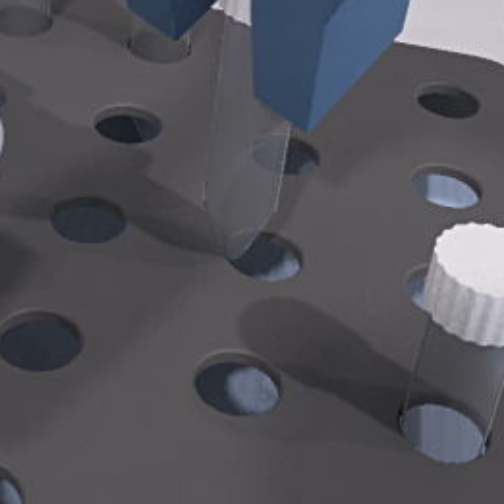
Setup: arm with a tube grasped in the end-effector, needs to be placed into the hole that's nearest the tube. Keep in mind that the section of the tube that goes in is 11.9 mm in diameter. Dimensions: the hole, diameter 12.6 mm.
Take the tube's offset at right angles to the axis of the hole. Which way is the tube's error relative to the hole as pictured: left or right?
Left

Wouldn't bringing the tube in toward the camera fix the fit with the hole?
No

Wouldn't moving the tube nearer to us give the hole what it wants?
No

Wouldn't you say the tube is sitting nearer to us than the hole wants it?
Yes
